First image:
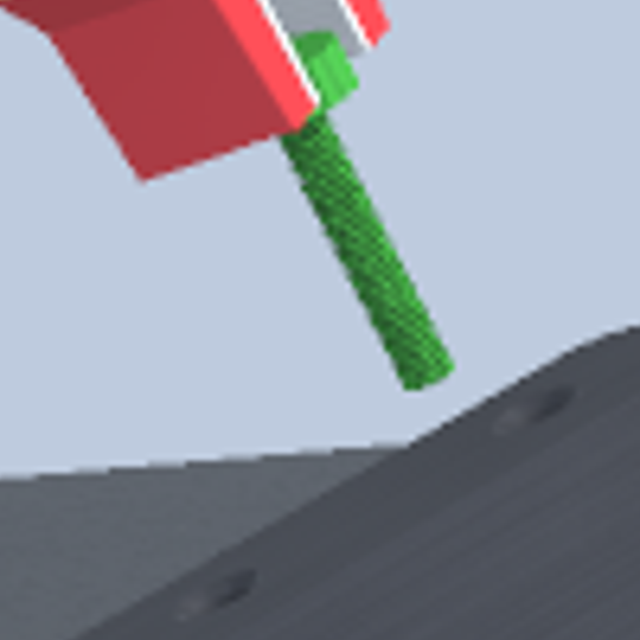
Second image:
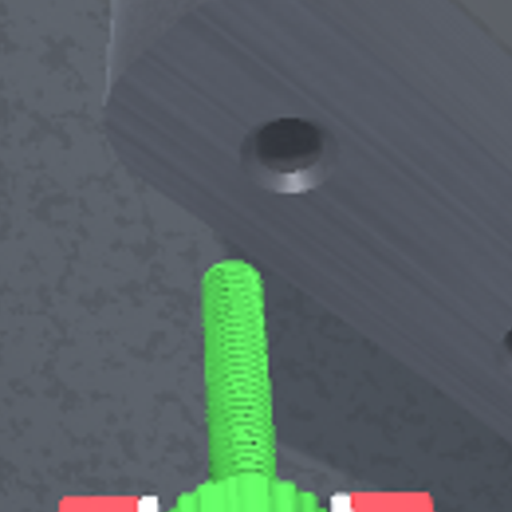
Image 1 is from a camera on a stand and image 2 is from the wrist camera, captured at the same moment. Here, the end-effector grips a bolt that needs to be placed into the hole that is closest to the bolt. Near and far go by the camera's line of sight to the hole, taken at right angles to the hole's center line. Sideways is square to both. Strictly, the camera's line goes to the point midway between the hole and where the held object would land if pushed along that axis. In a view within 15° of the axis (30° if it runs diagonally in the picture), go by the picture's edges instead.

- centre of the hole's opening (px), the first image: (535, 408)
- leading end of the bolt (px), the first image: (429, 377)
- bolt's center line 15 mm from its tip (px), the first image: (365, 251)
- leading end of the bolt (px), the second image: (232, 282)
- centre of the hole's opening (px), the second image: (289, 154)
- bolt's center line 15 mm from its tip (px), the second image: (238, 390)
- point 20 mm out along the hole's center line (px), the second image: (300, 297)
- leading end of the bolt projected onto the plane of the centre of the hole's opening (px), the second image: (231, 250)
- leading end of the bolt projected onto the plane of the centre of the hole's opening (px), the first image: (450, 416)

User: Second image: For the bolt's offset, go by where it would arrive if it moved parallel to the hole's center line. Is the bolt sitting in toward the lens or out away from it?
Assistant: out

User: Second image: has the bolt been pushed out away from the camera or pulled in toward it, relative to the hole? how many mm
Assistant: pushed out away from the camera, 12 mm

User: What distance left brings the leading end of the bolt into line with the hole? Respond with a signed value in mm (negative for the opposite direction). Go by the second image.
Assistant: -6

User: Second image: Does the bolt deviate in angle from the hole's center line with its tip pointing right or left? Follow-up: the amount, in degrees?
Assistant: left, 1°

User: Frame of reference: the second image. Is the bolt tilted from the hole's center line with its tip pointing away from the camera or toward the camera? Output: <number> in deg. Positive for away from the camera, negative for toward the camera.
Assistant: 1
